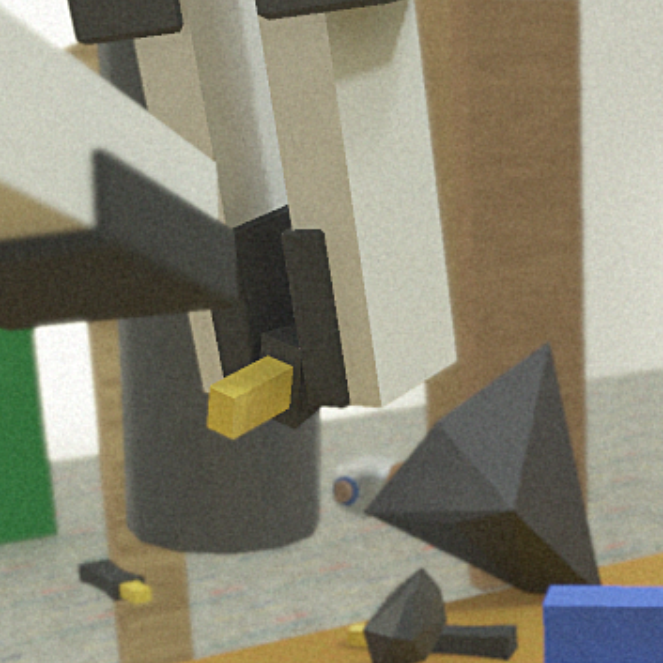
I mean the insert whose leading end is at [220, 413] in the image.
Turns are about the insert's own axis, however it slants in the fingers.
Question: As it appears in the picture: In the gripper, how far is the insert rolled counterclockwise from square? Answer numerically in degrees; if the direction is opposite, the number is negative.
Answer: -17.6

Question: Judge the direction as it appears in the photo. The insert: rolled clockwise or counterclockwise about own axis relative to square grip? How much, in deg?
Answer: 17.6° clockwise
